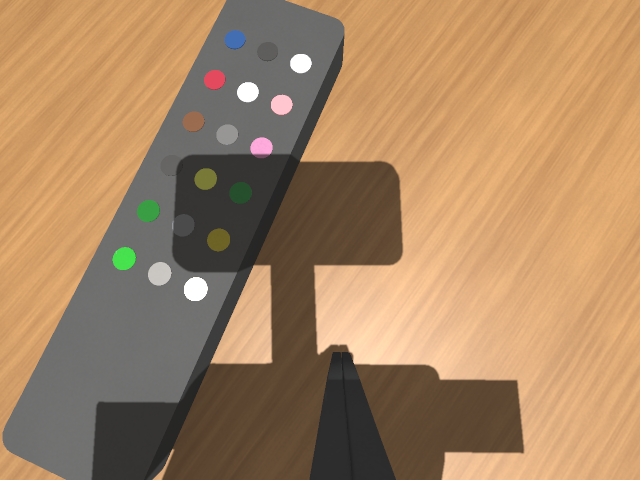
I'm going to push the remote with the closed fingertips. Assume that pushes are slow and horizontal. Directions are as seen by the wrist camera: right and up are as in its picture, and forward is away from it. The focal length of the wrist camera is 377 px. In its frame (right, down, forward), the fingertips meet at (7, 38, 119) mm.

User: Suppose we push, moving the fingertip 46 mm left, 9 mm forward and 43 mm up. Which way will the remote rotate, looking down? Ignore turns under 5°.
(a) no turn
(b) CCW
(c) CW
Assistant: a

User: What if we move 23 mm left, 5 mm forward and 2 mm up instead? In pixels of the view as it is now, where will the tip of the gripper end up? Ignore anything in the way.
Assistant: (270, 350)

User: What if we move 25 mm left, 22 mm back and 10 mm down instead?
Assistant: (247, 427)

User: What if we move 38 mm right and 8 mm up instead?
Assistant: (461, 334)

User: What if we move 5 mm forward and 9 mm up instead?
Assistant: (340, 328)

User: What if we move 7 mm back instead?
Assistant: (342, 368)

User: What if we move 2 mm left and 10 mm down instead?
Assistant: (334, 392)
